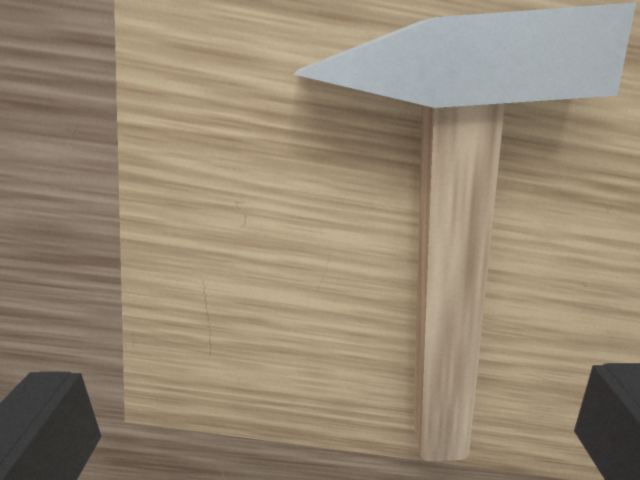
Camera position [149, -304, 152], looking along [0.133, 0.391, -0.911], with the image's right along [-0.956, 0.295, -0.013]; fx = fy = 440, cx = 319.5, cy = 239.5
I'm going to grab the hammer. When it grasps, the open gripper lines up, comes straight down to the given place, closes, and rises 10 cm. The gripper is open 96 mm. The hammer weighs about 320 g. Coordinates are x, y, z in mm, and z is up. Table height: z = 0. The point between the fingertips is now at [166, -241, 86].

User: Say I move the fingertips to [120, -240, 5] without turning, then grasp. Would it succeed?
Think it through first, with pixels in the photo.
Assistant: Open fingertips: [320, 205] and [595, 199]
Their height above the table: 5 mm
Way in: clear.
The fingers overlap it by 12 mm from their tips.
Width at the pads: 20 mm
Once gripped, the pads press on it head-on.
Weight: about 320 g
Center of mass: [473, 89], 38 mm horizontally from the middle of where it's gripped
The pads can hold that.
Answer: Yes.
